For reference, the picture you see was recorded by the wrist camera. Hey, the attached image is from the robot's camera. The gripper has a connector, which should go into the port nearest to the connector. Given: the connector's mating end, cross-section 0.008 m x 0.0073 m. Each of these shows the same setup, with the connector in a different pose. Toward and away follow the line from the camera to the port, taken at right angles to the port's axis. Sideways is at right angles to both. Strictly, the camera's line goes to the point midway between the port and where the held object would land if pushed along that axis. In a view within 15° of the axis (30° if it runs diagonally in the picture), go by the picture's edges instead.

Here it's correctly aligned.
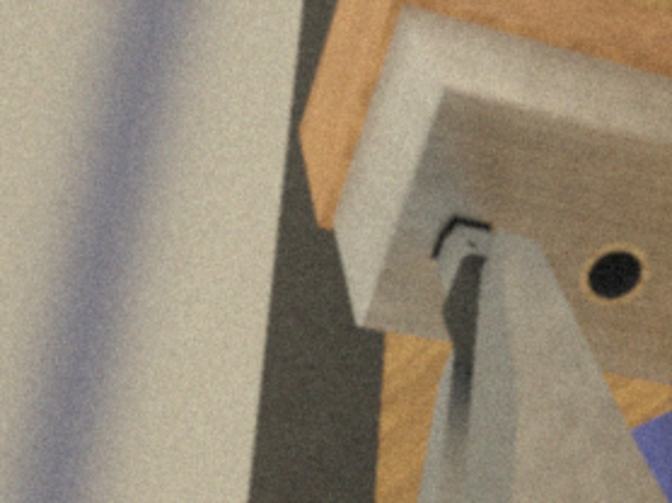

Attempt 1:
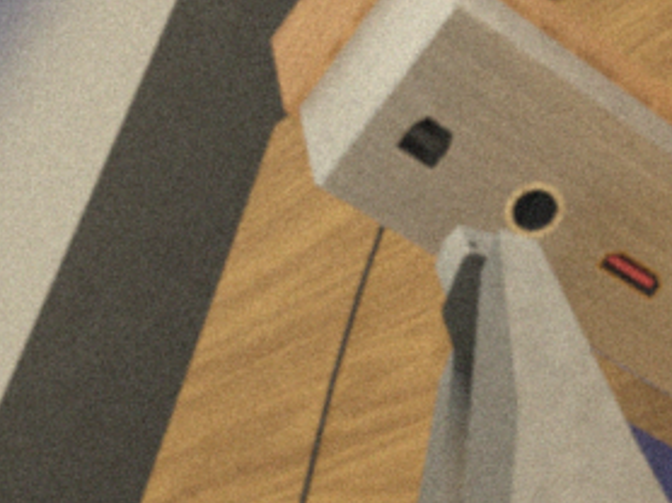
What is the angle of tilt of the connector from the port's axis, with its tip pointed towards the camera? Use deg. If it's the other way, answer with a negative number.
0
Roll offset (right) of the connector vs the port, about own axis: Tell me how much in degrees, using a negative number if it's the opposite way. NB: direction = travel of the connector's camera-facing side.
-18

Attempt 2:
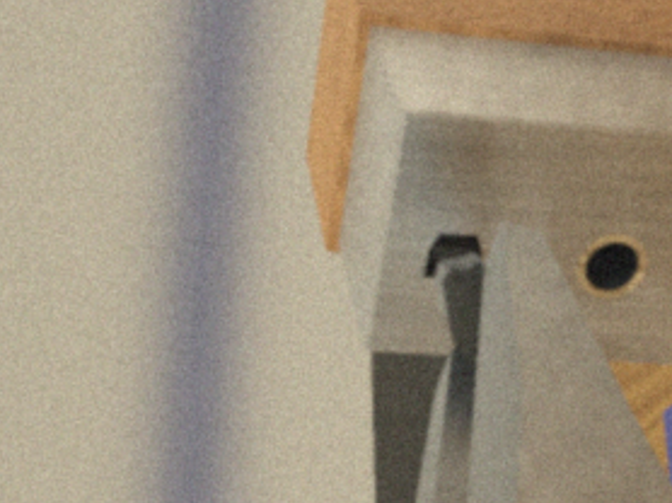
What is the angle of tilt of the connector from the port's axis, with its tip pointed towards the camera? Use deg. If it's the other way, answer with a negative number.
-13
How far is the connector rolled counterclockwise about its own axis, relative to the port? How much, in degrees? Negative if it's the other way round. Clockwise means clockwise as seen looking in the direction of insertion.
16

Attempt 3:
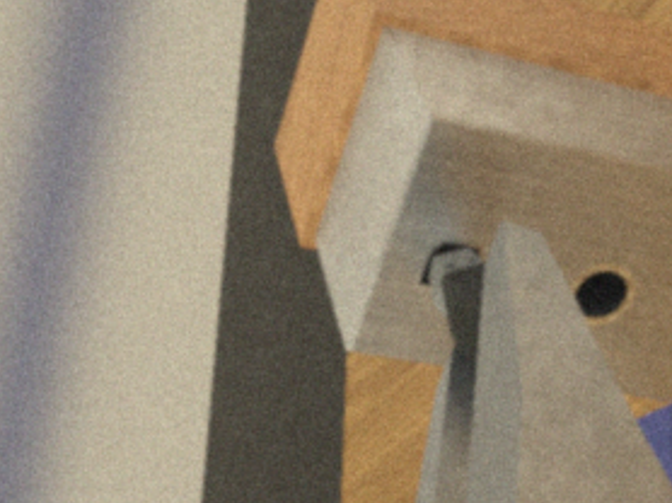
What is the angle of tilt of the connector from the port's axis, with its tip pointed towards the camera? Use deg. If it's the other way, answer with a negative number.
-11
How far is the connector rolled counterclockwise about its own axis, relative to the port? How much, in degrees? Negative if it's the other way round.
26

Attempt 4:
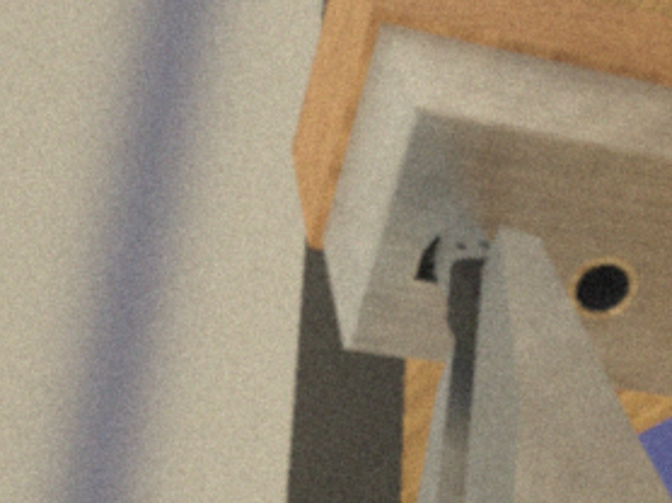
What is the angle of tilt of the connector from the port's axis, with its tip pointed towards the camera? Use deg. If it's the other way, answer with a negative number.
1
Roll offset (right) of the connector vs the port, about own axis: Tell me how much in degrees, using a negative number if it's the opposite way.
-12
